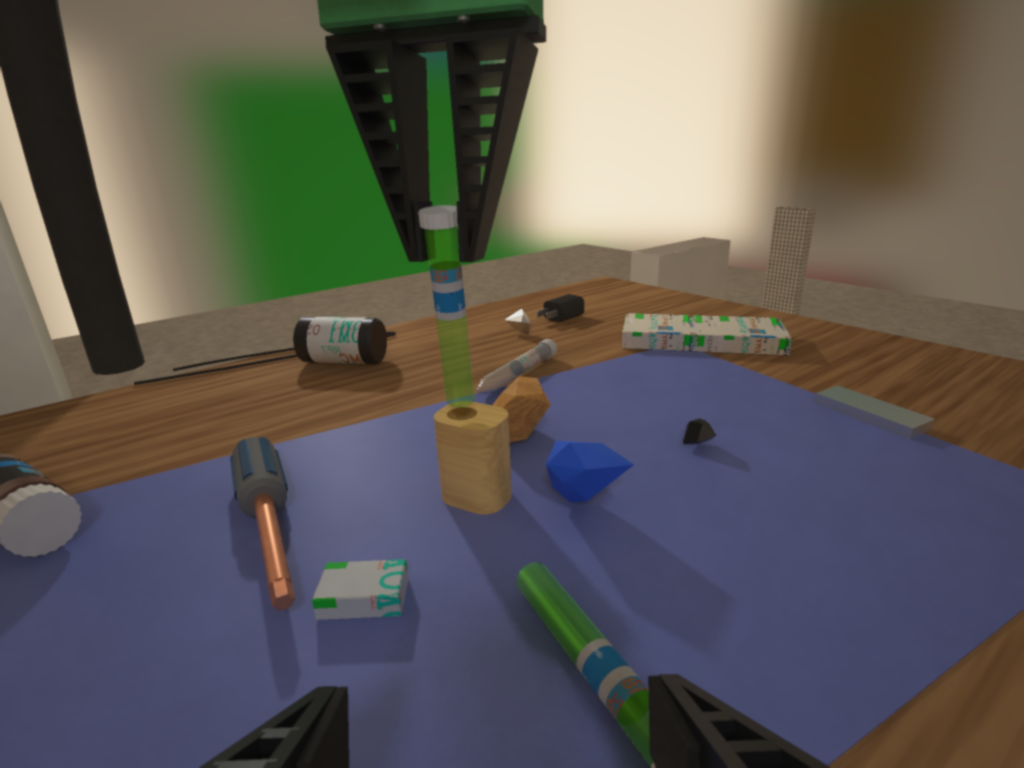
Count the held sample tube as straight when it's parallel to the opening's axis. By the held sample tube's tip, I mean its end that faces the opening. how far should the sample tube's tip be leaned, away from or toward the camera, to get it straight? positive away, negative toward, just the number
-5.7°
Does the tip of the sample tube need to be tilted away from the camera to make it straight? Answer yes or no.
no
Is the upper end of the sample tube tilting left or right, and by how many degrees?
Left, 1.7 degrees
